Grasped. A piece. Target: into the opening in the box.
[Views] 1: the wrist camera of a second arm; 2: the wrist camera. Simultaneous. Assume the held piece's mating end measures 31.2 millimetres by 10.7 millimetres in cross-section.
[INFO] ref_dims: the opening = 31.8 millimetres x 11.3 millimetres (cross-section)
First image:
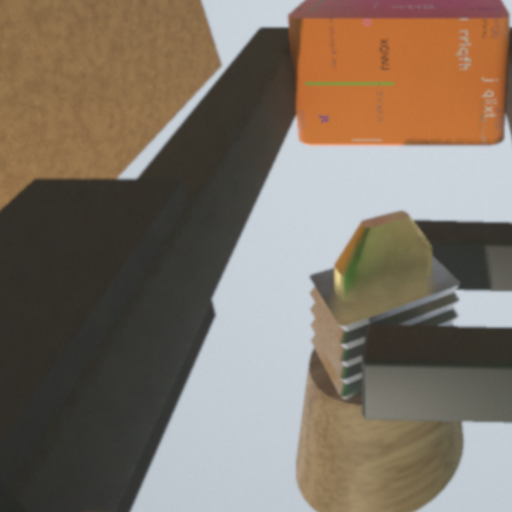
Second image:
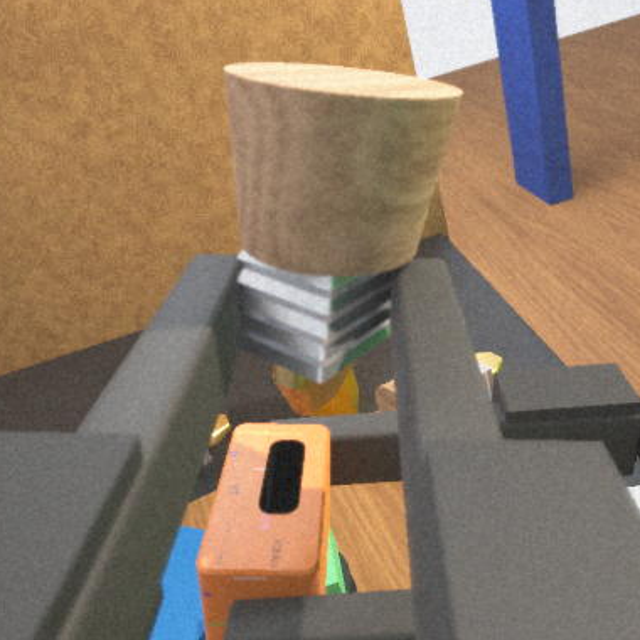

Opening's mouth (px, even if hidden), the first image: (386, 127)
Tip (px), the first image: (385, 218)
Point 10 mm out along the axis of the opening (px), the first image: (387, 157)
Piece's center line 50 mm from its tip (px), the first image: (383, 359)
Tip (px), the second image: (315, 401)
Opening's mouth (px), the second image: (283, 474)
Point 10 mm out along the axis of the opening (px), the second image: (282, 446)
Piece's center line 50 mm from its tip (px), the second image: (333, 227)
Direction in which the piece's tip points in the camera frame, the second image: [-0.11, 0.90, 0.41]
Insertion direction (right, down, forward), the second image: [-0.02, 0.89, 0.45]
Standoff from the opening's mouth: 26 mm
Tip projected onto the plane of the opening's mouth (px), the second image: (316, 474)
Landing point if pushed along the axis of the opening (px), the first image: (382, 142)
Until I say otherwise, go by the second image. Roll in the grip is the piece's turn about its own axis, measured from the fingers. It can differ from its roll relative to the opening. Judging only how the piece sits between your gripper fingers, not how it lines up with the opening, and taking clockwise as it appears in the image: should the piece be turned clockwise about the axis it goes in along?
No
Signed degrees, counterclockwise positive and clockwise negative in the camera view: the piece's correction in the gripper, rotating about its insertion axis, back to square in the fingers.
31°
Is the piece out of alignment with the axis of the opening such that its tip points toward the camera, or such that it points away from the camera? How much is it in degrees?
Toward, 1 degree
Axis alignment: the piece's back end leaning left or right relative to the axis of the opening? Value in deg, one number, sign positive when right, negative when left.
+6
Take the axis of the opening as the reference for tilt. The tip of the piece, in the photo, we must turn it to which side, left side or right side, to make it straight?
right
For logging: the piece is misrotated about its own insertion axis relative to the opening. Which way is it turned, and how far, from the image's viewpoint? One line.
clockwise 31 degrees
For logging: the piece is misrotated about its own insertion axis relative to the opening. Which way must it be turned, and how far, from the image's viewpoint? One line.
counterclockwise 31 degrees
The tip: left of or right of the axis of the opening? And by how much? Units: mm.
Right, 10 mm
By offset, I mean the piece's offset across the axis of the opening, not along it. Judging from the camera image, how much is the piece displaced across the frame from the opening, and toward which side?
10 mm toward the right
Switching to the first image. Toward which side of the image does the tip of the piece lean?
Right
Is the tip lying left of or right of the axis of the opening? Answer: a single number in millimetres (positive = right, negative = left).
-1
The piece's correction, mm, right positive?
1 mm
